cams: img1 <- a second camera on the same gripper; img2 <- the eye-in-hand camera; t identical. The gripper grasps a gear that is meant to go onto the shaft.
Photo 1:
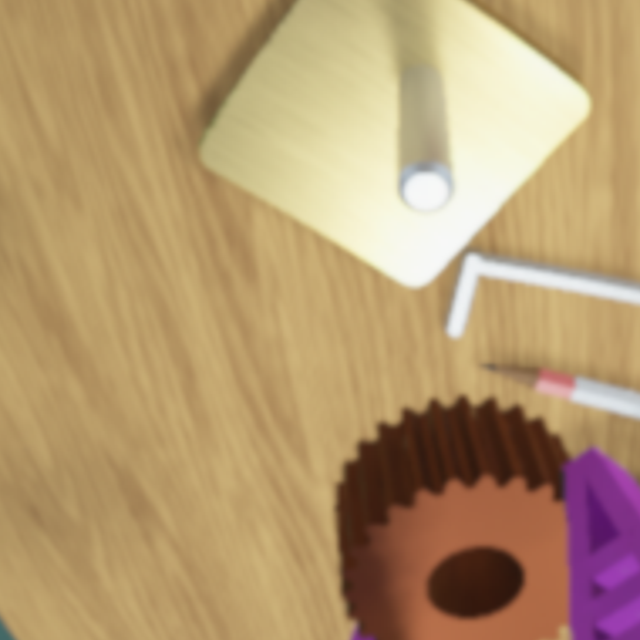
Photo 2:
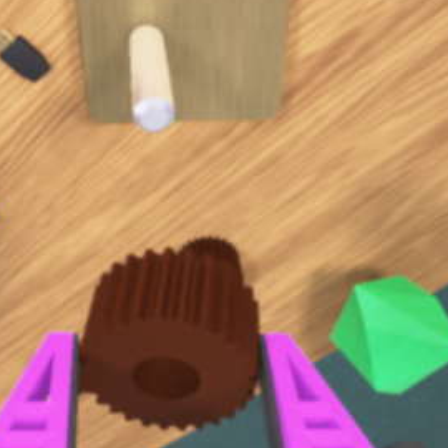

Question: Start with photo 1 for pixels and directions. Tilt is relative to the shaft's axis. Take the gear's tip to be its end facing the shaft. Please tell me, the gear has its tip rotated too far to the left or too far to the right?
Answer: Too far to the left.

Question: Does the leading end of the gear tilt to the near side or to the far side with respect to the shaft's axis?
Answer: Far side

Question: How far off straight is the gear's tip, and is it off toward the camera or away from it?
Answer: 7°, away from the camera

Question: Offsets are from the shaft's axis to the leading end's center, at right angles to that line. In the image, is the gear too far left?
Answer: No

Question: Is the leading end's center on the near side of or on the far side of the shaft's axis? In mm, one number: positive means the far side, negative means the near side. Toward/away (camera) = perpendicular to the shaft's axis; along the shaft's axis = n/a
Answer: +3.0

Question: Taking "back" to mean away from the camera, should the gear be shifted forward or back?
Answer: forward
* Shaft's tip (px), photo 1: (426,192)
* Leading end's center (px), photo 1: (455,496)
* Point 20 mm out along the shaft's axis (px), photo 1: (428,242)
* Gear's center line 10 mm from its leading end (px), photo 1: (467,546)
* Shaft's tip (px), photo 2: (154,118)
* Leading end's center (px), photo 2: (175,311)
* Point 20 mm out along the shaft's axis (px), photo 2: (157,155)
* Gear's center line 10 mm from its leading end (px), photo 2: (170,350)
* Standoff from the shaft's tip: 81.0 mm
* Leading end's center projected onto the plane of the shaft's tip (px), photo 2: (156,107)
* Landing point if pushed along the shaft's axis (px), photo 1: (438,204)

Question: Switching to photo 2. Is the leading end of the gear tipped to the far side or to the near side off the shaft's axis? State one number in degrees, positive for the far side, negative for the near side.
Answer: +1
